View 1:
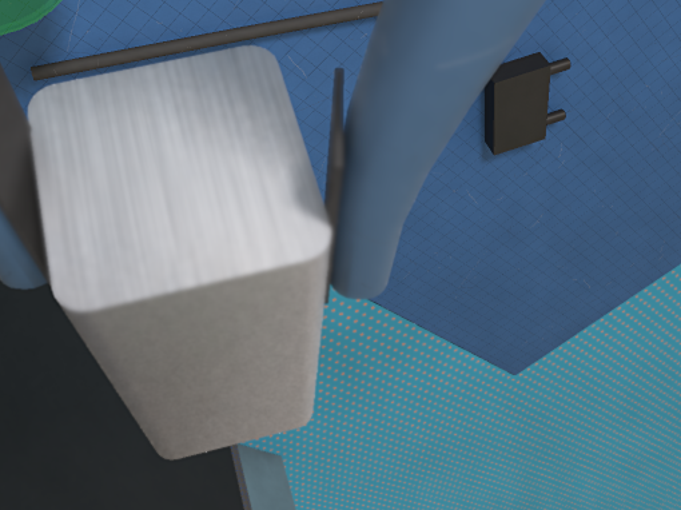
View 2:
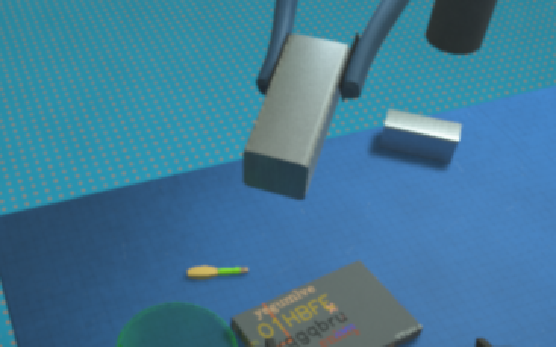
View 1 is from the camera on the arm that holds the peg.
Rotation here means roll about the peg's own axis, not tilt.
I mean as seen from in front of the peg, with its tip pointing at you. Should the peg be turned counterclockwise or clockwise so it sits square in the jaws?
counterclockwise
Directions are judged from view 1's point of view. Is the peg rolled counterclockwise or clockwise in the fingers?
counterclockwise
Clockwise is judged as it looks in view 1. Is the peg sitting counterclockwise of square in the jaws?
yes
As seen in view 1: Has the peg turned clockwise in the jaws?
no
